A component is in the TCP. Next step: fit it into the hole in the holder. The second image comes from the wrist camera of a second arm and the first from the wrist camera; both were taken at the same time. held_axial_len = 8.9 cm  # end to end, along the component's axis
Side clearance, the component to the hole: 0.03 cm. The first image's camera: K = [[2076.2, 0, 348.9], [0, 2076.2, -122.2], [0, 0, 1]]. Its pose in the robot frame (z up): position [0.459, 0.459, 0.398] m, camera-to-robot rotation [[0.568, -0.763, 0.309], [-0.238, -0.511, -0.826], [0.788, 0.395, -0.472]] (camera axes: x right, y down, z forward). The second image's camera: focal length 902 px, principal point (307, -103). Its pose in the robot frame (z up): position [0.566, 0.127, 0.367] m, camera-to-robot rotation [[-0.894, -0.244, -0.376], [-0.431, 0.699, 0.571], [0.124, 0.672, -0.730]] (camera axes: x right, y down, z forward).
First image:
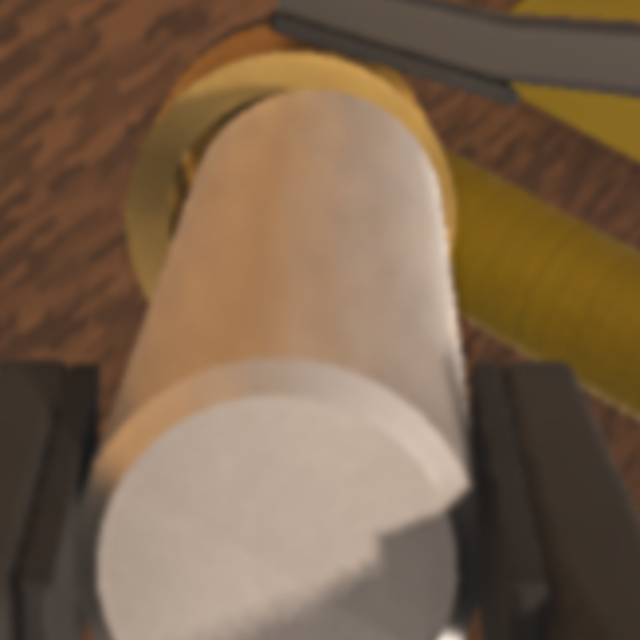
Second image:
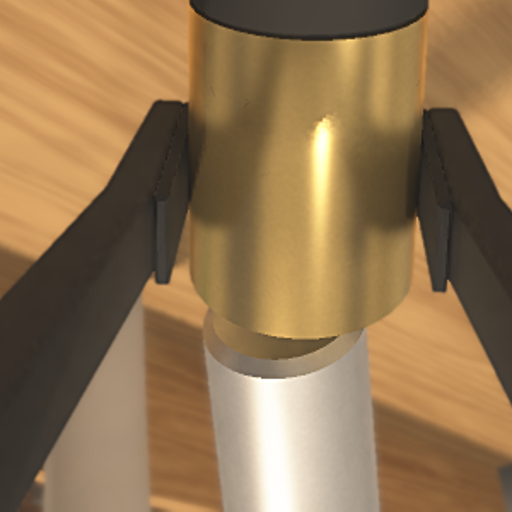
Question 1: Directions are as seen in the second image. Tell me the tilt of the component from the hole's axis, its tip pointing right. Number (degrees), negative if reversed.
-6
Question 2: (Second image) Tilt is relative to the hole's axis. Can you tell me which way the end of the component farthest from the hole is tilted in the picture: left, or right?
Right
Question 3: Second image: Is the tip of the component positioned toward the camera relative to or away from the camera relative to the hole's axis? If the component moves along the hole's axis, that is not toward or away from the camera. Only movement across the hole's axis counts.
toward
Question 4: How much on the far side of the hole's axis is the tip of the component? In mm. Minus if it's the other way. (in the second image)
-1.9
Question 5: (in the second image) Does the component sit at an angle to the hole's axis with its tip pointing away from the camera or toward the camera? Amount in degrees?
toward, 1 deg
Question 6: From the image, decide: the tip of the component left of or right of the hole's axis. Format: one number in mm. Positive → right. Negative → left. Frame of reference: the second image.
-2.8
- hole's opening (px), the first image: (291, 216)
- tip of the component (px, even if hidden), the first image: (316, 208)
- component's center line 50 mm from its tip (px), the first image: (299, 365)
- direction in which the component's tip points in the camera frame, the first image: [0.01, -0.10, 0.99]
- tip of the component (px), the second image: (283, 308)
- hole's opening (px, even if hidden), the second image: (301, 261)
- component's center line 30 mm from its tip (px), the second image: (297, 462)
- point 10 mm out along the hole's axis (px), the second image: (300, 315)
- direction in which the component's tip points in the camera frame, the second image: [-0.08, -0.97, -0.22]
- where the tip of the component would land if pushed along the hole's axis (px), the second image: (284, 268)
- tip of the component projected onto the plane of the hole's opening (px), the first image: (315, 198)
